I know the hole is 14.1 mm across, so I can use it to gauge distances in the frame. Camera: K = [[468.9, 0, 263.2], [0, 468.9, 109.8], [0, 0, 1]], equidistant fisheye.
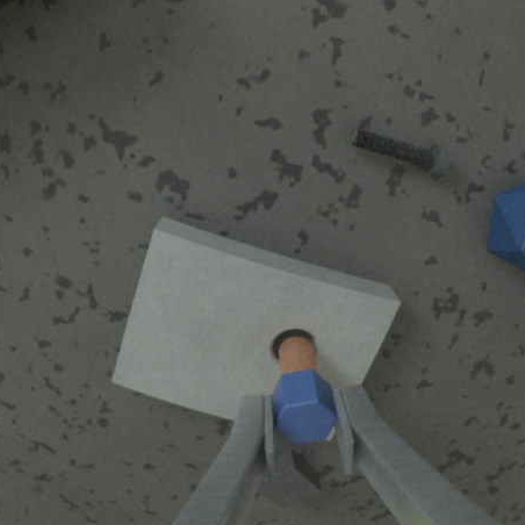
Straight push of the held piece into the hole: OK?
Yes. It's lined up and straight, so guide it straight in.
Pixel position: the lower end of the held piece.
[295, 350]
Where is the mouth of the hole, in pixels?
[294, 349]
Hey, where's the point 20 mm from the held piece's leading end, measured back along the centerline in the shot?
[300, 386]
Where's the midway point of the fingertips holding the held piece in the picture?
[302, 407]
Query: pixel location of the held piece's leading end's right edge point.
[312, 348]
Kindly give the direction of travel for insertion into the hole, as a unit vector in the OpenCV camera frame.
[-0.01, -0.05, 1.00]
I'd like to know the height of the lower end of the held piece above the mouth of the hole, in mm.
1
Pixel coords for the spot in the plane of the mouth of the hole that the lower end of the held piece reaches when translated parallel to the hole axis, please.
[295, 348]
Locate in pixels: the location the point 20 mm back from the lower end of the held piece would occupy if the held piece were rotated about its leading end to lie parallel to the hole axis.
[301, 386]
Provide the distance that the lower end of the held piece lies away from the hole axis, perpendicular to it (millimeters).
0
